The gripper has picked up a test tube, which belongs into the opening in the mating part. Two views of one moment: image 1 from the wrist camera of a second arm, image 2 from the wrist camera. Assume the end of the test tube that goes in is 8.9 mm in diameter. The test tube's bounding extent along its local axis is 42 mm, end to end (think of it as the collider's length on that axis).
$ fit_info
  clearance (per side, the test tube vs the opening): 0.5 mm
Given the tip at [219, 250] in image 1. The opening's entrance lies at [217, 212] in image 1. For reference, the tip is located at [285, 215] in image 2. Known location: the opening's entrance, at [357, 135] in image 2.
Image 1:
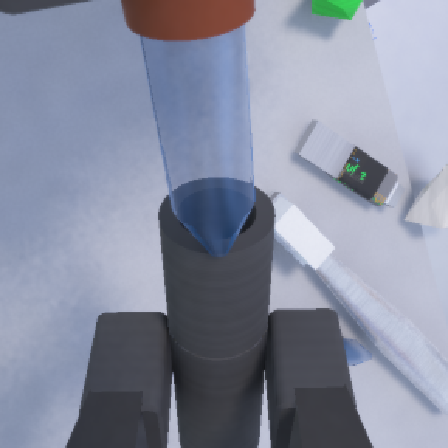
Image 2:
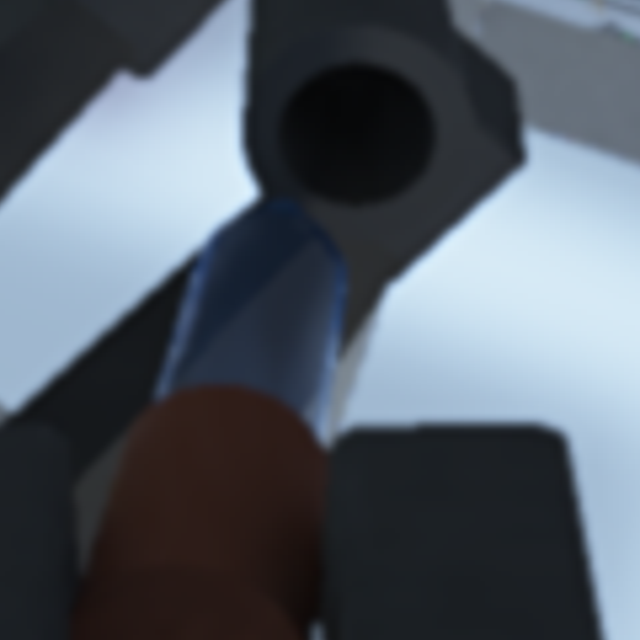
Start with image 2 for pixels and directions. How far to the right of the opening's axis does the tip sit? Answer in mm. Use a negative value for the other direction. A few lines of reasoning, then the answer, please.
Tip at [285, 215], opening at [357, 135]
Gap along the axis ≈ 0.3 mm
Pushed straight in, it lands at [285, 213]
Its miss has a component of 74.1 px to the left
Scale that way ≈ 15.96 px/mm
Offset = 74.1 / 15.96 = 4.6 mm
Answer: -4.6
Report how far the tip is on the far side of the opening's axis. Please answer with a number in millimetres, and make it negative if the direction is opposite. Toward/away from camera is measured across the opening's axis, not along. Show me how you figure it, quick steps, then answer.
Image 2: tip at [285, 215], opening at [357, 135]
Image 1: tip at [219, 250], opening at [217, 212]
Let g be the gap along the axis, d the offset away from image 2's camera, and s the offset to the right in image 2
s ≈ -4.6 mm
In image 2 it looks 4.7 mm out along the axis: 0.42 g + 0.91 d + 0.04 s = 4.7
In image 1 it looks -4.4 mm out along the axis: 0.76 g - 0.47 d + 0.44 s = -4.4
Solving: g = 0.1 mm, d = 5.3 mm
Answer: 5.3
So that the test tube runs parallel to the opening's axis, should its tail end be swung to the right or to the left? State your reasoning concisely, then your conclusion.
Tip at [285, 215]
30 mm back along its center line: [222, 496]
If it were straight, that would be at [280, 504]
The difference has a component of 57.4 px to the left
At about 20.81 px/mm, that's 57.4 / 20.81 = 2.8 mm
Its tail end leans asin(2.8 / 30) = 5° that way, so its tip points to the right
Answer: Right
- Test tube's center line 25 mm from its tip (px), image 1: [195, 51]
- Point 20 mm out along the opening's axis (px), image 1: [215, 64]
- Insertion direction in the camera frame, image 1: [-0.01, 0.81, 0.58]
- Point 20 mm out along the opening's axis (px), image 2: [368, 297]
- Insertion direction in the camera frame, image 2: [0.04, -0.33, 0.94]
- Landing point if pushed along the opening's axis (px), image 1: [219, 251]
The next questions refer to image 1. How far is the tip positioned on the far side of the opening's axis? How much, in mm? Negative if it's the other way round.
-7.0
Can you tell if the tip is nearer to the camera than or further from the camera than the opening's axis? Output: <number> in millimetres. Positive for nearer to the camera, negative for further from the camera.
7.0
